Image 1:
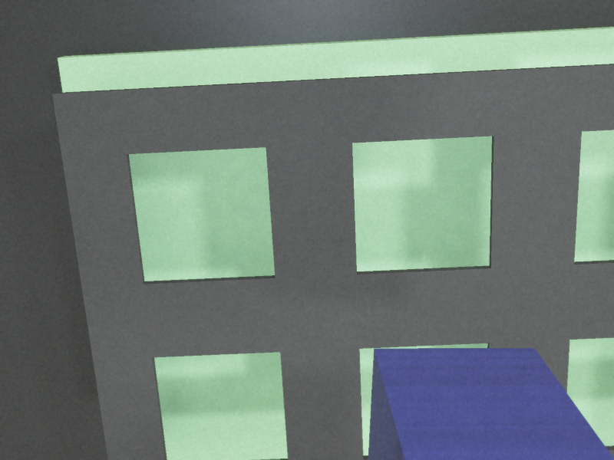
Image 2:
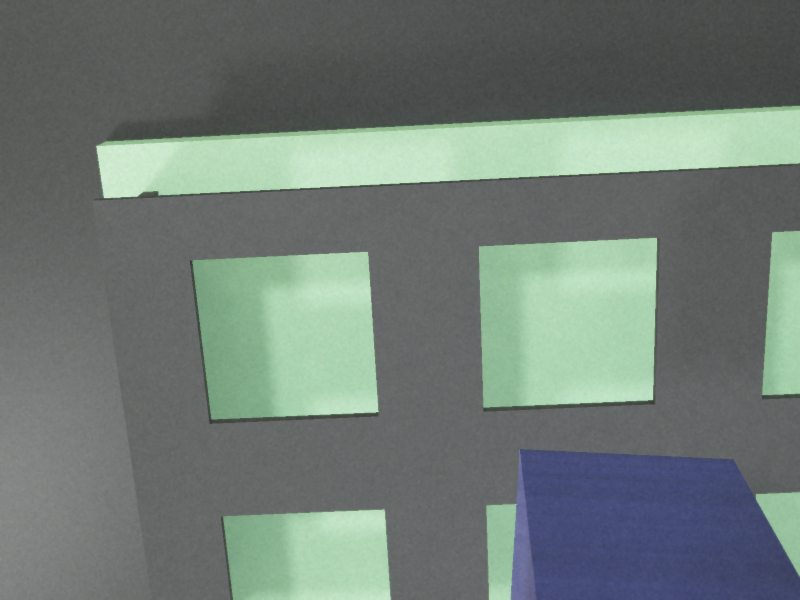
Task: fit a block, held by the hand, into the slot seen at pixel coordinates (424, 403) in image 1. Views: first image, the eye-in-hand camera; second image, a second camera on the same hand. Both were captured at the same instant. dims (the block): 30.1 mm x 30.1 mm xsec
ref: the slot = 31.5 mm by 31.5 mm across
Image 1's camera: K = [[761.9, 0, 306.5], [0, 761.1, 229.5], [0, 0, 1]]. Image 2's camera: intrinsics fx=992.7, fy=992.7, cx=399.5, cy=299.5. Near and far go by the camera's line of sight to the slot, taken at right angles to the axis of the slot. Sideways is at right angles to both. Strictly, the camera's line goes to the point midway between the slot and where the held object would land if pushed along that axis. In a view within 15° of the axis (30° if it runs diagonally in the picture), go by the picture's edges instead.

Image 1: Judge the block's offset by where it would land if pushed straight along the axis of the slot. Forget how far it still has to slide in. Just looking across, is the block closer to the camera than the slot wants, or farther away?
closer
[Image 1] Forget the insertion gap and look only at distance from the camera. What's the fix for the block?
Move it away from the camera.
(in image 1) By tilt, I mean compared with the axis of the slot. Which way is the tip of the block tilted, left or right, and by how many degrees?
Left, 3 degrees
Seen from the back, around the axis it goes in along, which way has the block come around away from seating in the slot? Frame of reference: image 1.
Clockwise
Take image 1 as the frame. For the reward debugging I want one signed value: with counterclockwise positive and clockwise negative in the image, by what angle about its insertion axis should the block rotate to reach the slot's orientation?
4°
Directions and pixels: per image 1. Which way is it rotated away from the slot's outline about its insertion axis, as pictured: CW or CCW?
CW
